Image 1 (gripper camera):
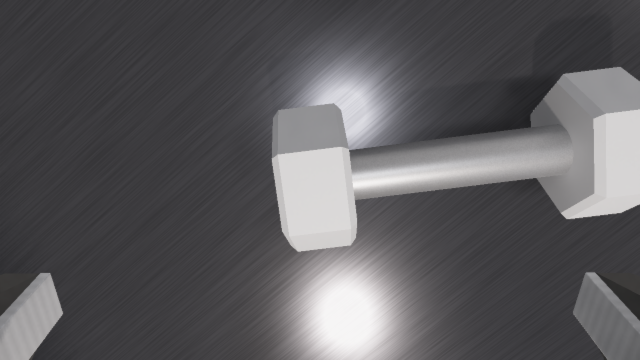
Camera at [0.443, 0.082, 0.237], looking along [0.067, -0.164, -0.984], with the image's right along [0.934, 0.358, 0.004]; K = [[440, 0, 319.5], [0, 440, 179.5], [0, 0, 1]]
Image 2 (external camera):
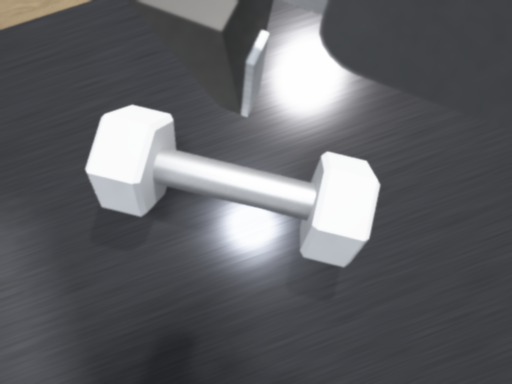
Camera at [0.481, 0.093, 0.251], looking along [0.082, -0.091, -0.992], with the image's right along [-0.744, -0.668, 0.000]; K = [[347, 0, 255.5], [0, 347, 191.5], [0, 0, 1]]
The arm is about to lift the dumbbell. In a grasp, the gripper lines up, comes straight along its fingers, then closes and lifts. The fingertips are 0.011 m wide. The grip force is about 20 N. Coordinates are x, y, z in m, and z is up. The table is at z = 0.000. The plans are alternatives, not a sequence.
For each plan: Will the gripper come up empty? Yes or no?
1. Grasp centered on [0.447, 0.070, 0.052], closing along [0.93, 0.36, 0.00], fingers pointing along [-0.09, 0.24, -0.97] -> Yes
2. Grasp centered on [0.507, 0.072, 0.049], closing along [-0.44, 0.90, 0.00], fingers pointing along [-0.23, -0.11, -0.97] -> Yes
